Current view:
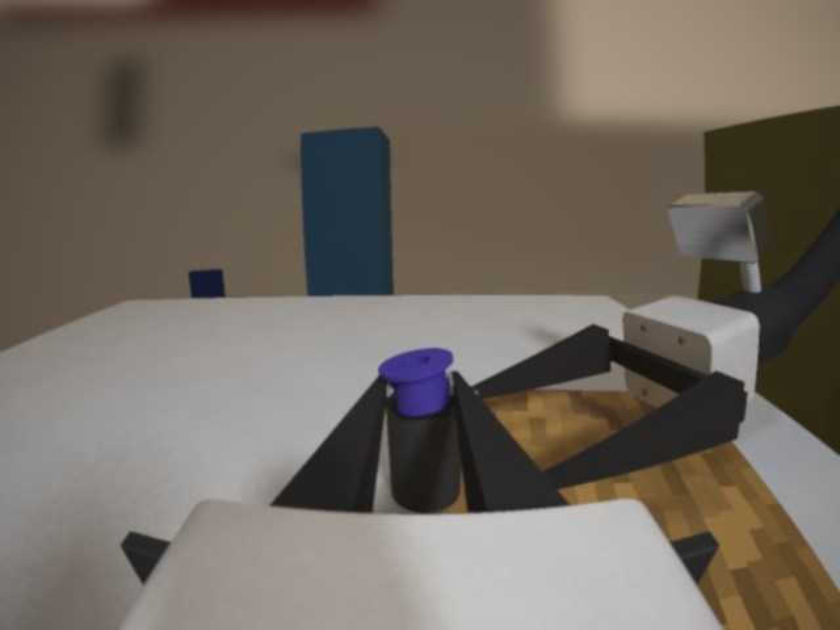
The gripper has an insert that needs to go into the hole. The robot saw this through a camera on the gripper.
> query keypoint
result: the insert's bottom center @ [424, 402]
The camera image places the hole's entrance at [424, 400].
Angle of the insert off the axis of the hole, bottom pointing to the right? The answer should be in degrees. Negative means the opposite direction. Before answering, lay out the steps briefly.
Bottom at [424, 402]
10 mm back along its center line: [419, 381]
If it were straight, that would be at [423, 381]
The difference has a component of 4.2 px to the left
At about 2.33 px/mm, that's 4.2 / 2.33 = 1.8 mm
Its back end leans asin(1.8 / 10) = 10° that way, so its bottom points to the right
=> 10
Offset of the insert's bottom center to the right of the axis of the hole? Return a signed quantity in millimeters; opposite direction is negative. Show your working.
Bottom at [424, 402], hole at [424, 400]
Gap along the axis ≈ 7.1 mm
Pushed straight in, it lands at [424, 416]
Its miss has a component of 0.4 px to the left
Scale that way ≈ 2.17 px/mm
Offset = 0.4 / 2.17 = 0.2 mm
=> -0.2
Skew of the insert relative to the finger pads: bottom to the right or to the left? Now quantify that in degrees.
11° right
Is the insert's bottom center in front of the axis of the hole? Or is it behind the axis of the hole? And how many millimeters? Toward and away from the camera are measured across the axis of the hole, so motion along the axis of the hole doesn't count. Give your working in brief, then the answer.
Bottom at [424, 402], hole at [424, 400]
Gap along the axis ≈ 7.1 mm
Pushed straight in, it lands at [424, 416]
Its miss has a component of 15.7 px toward the viewer
Scale that way ≈ 1.01 px/mm
Offset = 15.7 / 1.01 = 15.5 mm
=> 15.5 mm in front
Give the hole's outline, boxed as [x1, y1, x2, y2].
[393, 387, 455, 415]
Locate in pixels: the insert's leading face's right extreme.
[450, 397]
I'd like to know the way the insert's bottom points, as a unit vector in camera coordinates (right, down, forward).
[0.20, 0.95, 0.22]
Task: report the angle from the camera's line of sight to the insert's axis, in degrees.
65
